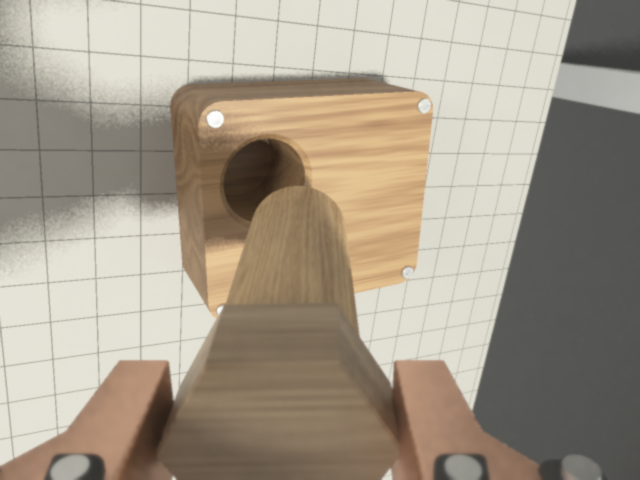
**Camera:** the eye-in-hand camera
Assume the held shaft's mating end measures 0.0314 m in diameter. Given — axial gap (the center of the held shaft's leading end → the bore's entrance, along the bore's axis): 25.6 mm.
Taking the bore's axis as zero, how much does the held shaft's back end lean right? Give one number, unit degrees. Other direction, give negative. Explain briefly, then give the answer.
Tip at [298, 229]
50 mm back along its center line: [292, 301]
If it were straight, that would be at [378, 296]
The difference has a component of 79.0 px left
At about 3.57 px/mm, that's 79.0 / 3.57 = 22.1 mm
Its back end leans asin(22.1 / 50) = 26° that way, so its tip points right
Answer: -26
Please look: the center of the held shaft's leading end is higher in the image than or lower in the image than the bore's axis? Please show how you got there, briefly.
Tip at [298, 229], bore at [267, 183]
Gap along the axis ≈ 25.6 mm
Pushed straight in, it lands at [270, 205]
Its miss has a component of 22.7 px down in the image
Scale that way ≈ 2.58 px/mm
Offset = 22.7 / 2.58 = 8.8 mm
Answer: lower
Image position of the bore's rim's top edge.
[265, 139]
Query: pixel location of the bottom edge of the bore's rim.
[269, 223]
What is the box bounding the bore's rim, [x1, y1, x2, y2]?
[225, 139, 307, 224]
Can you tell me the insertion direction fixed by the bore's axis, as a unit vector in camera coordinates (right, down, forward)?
[-0.44, -0.36, 0.82]
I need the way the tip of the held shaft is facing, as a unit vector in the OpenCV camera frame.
[0.00, -0.38, 0.93]
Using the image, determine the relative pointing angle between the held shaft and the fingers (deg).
0°
